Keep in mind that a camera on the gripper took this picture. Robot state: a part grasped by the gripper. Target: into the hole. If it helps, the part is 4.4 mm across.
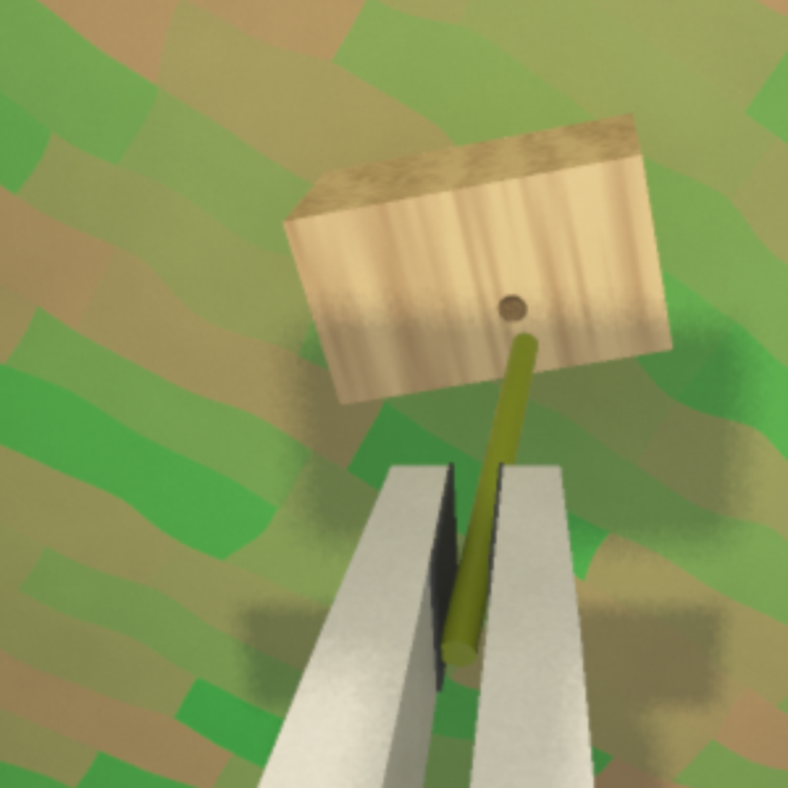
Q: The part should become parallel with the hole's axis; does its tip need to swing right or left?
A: Left

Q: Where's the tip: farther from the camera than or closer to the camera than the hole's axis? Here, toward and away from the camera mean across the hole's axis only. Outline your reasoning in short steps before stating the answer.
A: Tip at [525, 344], hole at [512, 309]
Gap along the axis ≈ 22.1 mm
Pushed straight in, it lands at [531, 295]
Its miss has a component of 16.5 px closer to the camera
Scale that way ≈ 5.16 px/mm
Offset = 16.5 / 5.16 = 3.2 mm
=> Closer

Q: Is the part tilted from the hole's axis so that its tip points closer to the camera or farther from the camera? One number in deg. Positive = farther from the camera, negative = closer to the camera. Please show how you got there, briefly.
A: If it were straight, the part would be seen about 24° from end-on
It's seen about 35° from end-on
Its back end leans 35 - 24 = 11° farther from the camera, so its tip points closer to the camera
=> -11
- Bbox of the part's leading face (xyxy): [511, 332, 538, 355]
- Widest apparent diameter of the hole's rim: 29 px
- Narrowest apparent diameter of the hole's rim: 27 px
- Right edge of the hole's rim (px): [526, 311]
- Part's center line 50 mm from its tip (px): [476, 569]
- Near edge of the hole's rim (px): [514, 295]
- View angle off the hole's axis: 22 degrees
